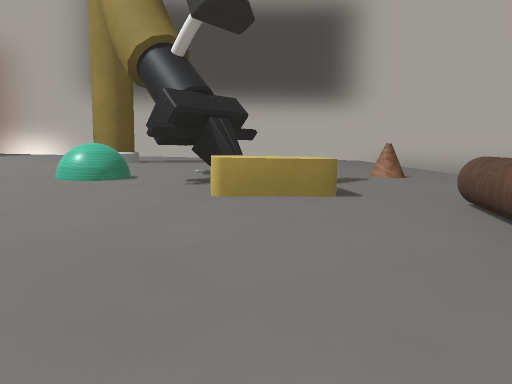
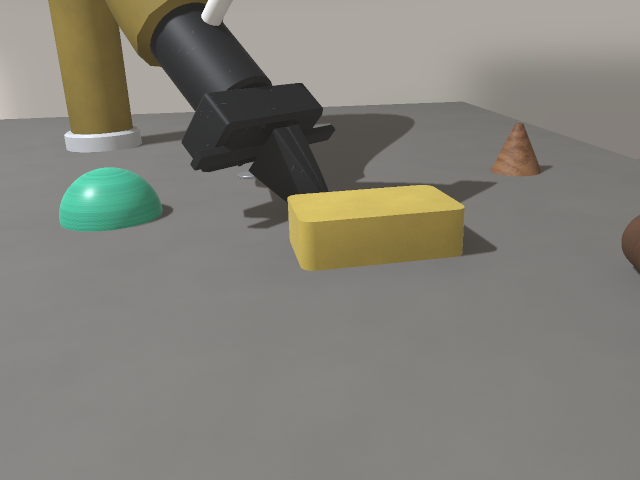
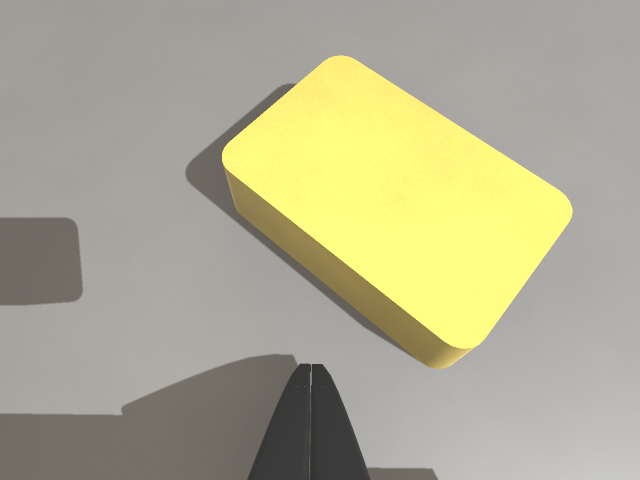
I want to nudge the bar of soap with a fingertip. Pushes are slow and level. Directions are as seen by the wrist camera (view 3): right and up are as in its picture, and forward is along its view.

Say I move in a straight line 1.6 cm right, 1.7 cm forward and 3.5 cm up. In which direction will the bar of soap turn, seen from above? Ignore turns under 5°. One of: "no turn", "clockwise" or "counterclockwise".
no turn
